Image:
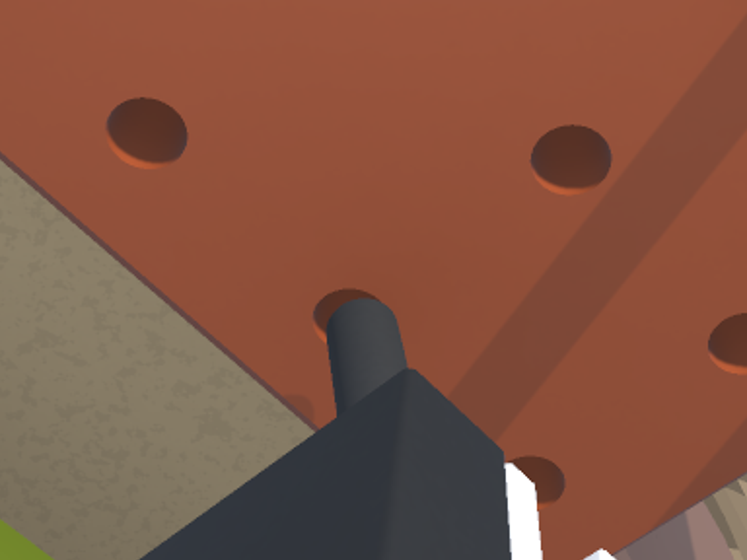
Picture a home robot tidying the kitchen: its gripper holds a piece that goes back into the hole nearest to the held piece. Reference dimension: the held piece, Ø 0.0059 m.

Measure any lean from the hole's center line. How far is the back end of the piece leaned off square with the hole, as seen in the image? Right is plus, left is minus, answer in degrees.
7°
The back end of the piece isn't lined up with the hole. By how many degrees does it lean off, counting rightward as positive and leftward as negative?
+7°
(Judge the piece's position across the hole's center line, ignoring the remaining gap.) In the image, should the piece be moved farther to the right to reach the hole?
No
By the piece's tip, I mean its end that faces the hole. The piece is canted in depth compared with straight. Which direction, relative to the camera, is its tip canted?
Away from the camera
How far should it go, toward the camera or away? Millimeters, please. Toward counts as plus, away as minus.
-1.2 mm
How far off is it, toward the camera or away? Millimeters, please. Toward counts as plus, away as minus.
+1.2 mm
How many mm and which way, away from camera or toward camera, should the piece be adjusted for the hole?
1.2 mm away from the camera.
